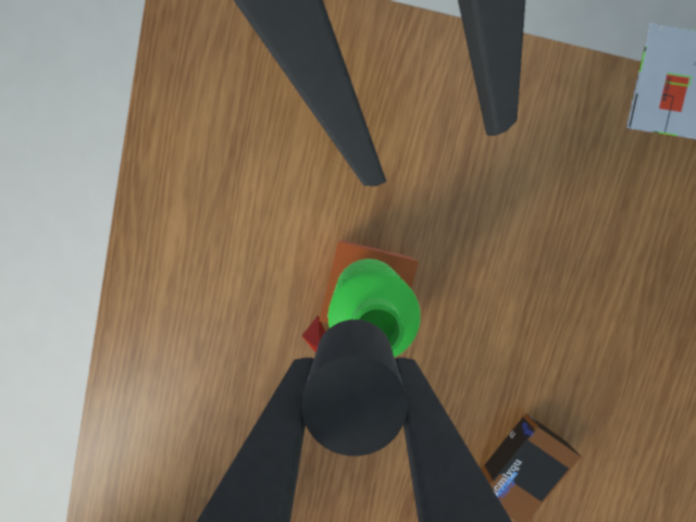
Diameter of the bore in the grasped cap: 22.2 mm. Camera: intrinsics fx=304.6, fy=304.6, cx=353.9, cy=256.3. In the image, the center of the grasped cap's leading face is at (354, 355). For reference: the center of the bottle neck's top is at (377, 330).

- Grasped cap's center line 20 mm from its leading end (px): (354, 385)
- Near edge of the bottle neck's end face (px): (374, 305)
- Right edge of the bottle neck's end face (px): (403, 328)
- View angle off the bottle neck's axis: 19 deg
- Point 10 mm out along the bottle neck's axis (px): (379, 340)
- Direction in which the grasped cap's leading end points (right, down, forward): [0.00, -0.09, 1.00]
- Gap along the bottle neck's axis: 11 mm
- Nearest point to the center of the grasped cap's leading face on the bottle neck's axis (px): (379, 341)
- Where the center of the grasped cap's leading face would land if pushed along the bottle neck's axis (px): (354, 343)
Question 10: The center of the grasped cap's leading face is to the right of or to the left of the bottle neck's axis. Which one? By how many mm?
9 mm left
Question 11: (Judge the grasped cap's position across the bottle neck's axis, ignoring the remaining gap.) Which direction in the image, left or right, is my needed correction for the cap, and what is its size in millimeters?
Right, 9 mm
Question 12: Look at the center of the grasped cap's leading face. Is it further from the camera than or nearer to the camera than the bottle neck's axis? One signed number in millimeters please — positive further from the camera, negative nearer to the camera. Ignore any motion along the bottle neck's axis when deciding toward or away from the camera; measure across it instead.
4
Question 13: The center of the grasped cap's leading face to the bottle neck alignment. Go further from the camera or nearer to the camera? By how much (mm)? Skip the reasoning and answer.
4 mm nearer
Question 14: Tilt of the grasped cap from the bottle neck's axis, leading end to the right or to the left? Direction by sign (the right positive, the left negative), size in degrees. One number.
0
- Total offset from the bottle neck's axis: 10 mm
